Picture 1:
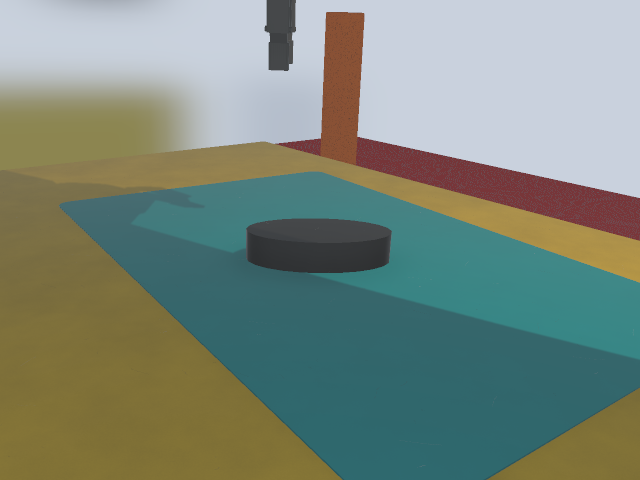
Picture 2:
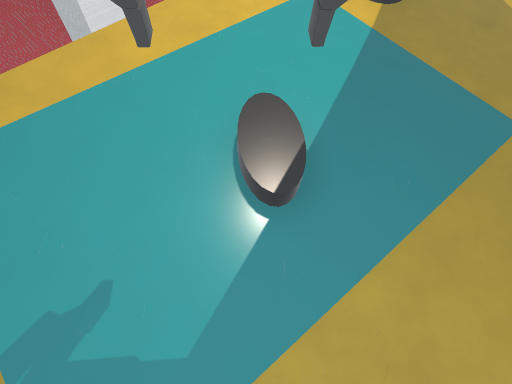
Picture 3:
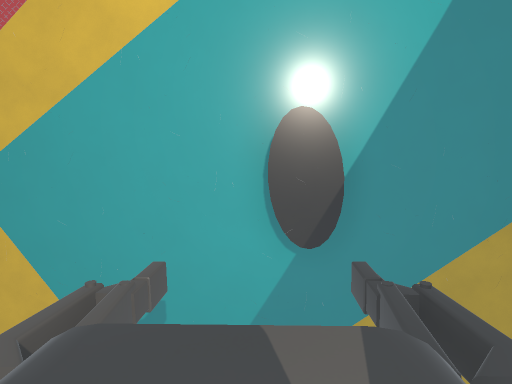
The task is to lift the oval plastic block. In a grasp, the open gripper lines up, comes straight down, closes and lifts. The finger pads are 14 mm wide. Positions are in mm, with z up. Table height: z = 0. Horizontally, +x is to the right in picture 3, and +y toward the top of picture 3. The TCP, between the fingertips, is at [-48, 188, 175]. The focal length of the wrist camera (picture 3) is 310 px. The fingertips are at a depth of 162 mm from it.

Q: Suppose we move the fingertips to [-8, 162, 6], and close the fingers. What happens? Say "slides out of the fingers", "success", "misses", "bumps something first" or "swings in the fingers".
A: slides out of the fingers

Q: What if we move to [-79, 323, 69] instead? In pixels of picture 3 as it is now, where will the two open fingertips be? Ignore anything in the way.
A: [168, 70] and [285, 65]

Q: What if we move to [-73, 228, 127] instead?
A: [153, 190] and [296, 188]
